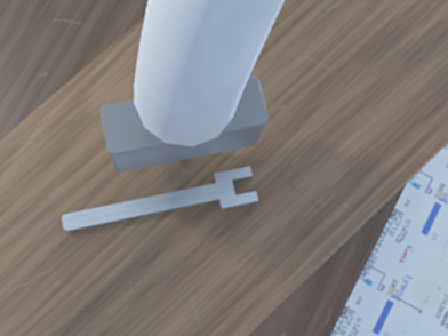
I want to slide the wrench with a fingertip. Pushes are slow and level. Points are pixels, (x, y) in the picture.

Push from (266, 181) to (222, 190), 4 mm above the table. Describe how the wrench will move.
It slides along with almost no turn.
